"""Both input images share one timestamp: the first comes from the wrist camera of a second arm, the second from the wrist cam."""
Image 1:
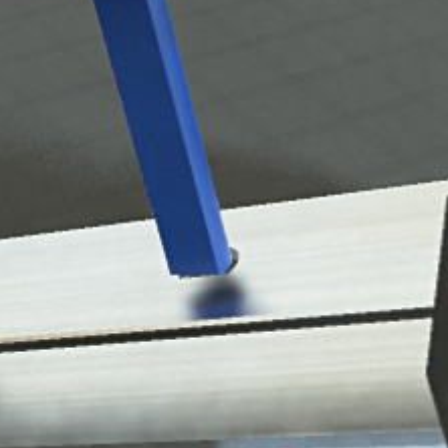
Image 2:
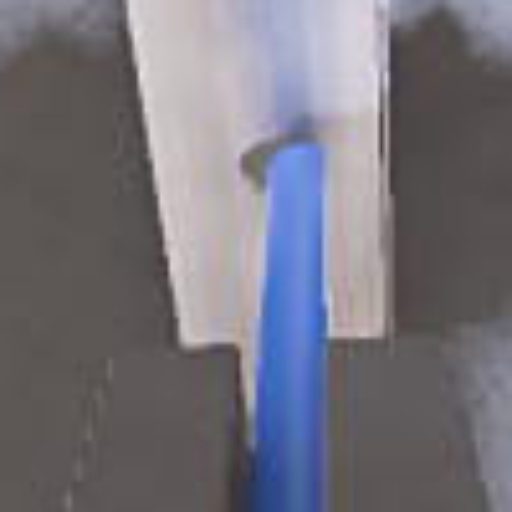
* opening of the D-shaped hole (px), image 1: (208, 265)
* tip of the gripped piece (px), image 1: (201, 265)
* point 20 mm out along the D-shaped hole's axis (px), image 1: (147, 115)
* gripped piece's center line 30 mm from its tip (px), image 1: (135, 21)
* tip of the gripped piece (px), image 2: (305, 174)
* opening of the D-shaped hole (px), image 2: (275, 169)
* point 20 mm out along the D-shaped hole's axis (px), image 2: (277, 312)
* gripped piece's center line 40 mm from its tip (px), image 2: (301, 470)
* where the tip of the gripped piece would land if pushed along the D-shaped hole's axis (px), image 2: (304, 162)
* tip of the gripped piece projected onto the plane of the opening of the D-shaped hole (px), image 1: (206, 280)

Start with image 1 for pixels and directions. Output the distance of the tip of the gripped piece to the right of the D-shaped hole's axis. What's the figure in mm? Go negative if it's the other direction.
-1

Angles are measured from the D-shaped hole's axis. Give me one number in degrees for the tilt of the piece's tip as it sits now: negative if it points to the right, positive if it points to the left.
+6°

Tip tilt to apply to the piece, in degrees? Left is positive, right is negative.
-6°

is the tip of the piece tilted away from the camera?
yes

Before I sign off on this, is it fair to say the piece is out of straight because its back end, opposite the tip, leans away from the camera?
No

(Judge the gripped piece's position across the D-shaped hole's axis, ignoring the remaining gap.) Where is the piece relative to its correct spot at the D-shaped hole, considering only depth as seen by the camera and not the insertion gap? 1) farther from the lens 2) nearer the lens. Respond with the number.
2

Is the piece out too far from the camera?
No
